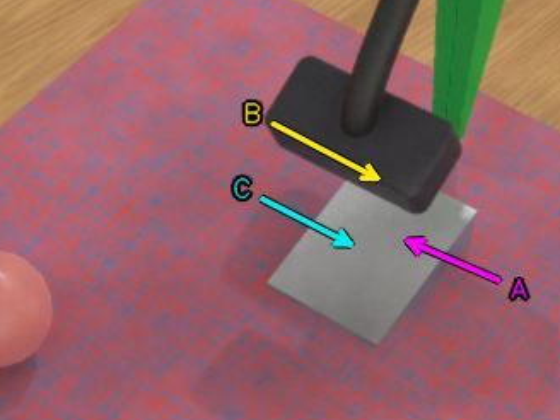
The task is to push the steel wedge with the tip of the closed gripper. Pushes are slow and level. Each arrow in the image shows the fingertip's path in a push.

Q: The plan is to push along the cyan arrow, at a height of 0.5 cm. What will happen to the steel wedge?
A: It slides, and turns counterclockwise by about 10° (seen from above).
